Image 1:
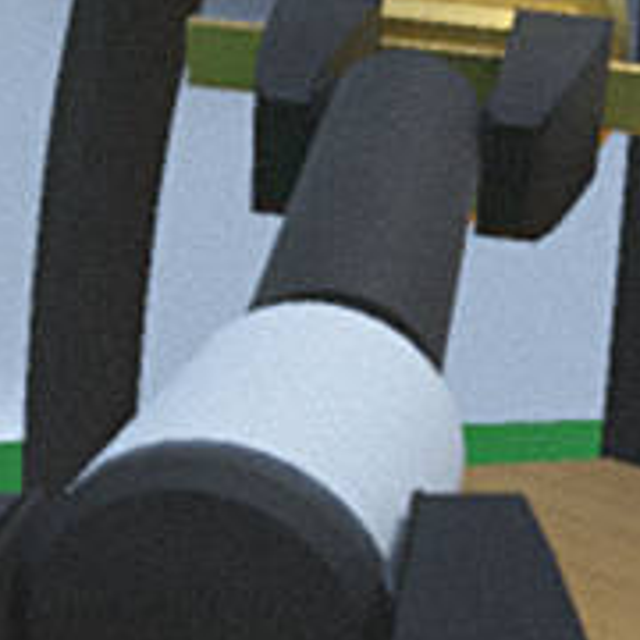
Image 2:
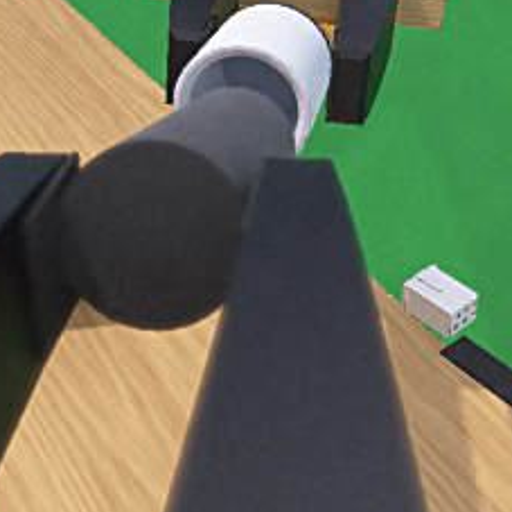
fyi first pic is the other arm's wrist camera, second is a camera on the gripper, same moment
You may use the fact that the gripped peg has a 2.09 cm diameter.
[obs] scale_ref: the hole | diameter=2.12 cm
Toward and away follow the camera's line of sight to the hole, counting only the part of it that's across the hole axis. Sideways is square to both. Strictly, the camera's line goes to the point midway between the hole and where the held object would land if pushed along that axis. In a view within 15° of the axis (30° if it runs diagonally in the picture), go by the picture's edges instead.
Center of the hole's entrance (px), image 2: [241, 112]
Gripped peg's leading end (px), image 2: [234, 148]
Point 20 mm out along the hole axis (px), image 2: [218, 150]
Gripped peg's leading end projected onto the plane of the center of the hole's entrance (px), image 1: [292, 447]
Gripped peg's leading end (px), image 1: [334, 383]
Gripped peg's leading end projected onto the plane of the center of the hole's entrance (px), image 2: [253, 115]
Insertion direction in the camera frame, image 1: [-0.10, 0.42, -0.90]
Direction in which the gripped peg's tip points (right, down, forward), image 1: [-0.05, 0.60, -0.80]
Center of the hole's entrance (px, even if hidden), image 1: [317, 445]
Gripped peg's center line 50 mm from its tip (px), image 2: [178, 209]
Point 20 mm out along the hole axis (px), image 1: [361, 373]
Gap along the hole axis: 17 mm
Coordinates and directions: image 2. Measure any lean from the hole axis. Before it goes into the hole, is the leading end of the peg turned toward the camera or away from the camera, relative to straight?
away
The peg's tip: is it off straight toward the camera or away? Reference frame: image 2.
Away, by 12°.
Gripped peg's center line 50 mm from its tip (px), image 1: [393, 172]
